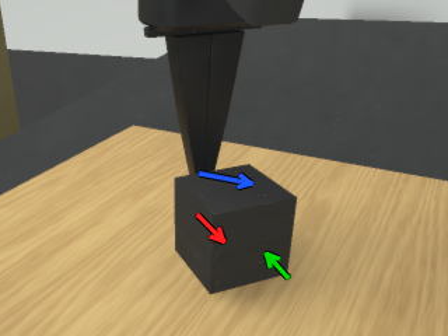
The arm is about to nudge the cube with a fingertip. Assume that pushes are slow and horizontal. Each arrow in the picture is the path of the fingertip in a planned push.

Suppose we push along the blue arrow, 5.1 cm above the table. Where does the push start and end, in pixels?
From (200, 173) to (250, 183)

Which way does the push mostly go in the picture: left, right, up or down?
right

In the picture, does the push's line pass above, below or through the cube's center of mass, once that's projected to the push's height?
Above it

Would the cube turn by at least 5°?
Yes
